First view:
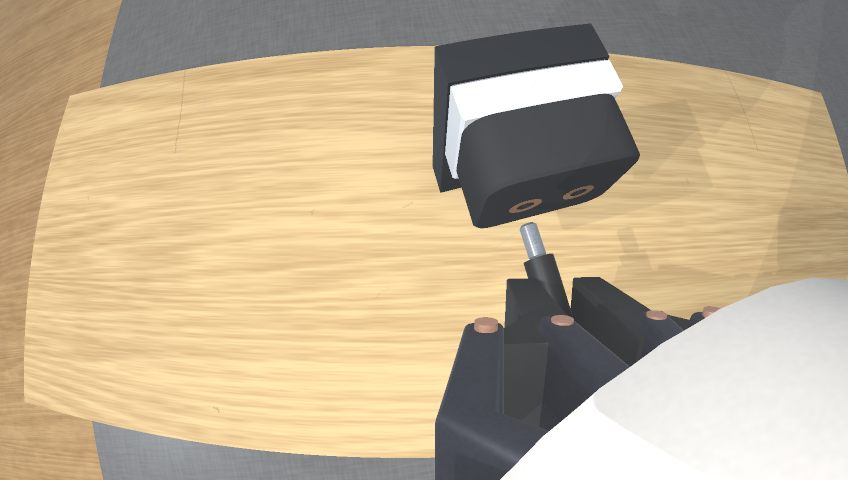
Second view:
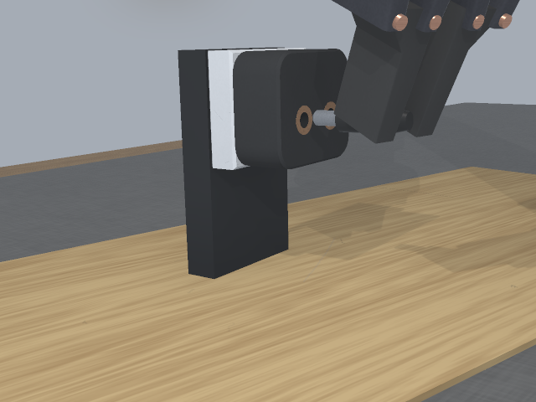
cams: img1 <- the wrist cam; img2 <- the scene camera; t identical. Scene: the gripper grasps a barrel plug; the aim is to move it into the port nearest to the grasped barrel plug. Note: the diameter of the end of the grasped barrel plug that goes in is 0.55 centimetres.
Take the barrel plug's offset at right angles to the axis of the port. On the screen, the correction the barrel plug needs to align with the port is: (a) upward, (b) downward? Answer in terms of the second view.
(b) downward

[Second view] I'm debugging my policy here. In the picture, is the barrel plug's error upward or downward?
Upward

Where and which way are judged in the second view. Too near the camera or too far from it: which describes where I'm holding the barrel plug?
Too near the camera.

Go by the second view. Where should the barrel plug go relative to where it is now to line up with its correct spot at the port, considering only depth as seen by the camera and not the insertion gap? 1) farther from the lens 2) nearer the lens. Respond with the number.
1
